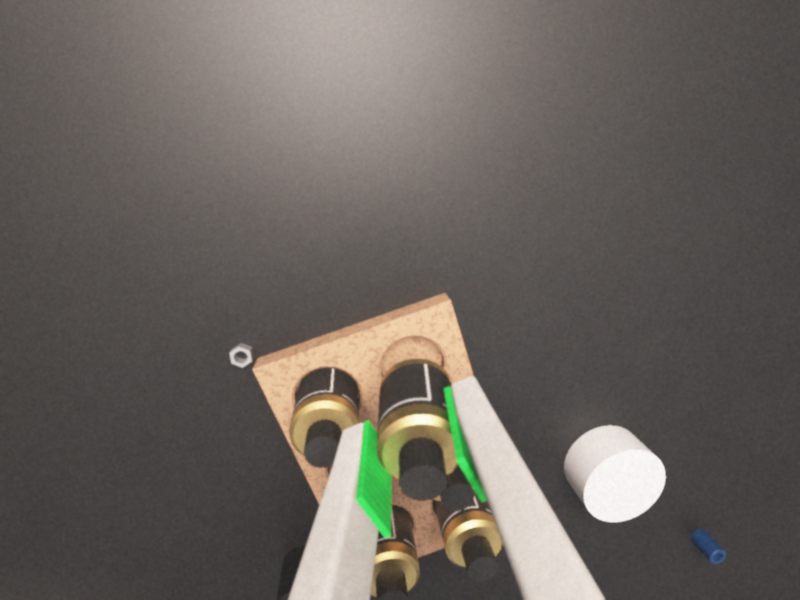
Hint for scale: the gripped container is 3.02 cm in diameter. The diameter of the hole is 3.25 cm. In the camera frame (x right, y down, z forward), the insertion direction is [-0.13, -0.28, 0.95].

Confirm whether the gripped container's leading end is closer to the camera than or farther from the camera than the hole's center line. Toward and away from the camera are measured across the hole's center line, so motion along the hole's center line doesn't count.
closer

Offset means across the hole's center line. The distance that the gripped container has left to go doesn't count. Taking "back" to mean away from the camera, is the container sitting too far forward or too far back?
too far forward

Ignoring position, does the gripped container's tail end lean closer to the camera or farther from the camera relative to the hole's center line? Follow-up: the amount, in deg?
farther, 5°

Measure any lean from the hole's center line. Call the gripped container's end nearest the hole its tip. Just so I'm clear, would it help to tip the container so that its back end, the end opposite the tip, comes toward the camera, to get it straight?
Yes

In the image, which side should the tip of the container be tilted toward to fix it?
Left

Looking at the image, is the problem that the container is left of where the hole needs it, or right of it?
It's left of it.
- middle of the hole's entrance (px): (413, 367)
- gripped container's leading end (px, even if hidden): (415, 386)
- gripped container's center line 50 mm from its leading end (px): (423, 483)
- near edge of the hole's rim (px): (404, 339)
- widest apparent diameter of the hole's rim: 65 px
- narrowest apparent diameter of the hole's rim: 57 px
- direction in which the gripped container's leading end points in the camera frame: [-0.02, -0.40, 0.92]
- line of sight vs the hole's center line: 28°
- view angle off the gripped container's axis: 36°
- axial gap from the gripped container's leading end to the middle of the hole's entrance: 32.9 mm
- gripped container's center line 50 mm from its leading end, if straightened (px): (440, 467)
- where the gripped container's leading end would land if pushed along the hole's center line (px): (405, 353)
